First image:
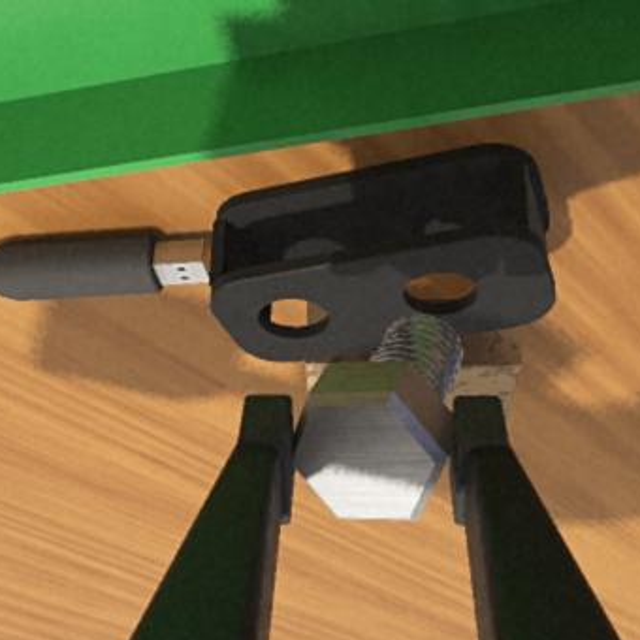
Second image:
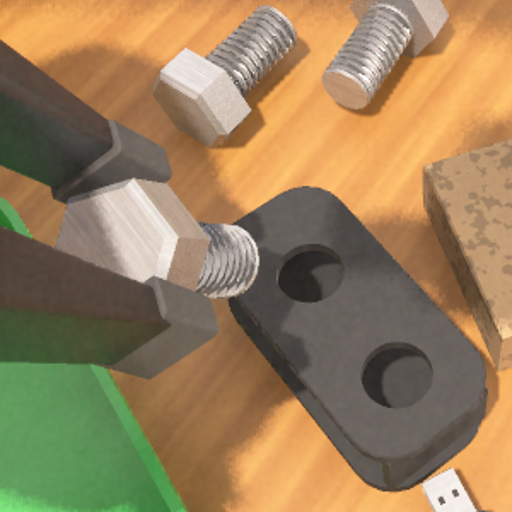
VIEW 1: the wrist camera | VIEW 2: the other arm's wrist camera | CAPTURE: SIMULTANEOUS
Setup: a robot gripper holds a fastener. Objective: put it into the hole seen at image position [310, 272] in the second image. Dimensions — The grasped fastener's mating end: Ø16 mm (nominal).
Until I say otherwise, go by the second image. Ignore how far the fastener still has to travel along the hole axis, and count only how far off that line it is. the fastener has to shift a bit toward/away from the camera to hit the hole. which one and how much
away, 6.2 mm

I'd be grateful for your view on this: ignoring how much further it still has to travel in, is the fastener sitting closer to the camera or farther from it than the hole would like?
closer

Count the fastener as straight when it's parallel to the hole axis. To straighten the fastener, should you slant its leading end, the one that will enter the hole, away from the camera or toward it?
toward

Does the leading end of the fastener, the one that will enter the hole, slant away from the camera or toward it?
away

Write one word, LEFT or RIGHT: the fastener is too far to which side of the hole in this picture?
LEFT

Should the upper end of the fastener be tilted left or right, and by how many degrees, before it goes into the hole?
Right, 28 degrees
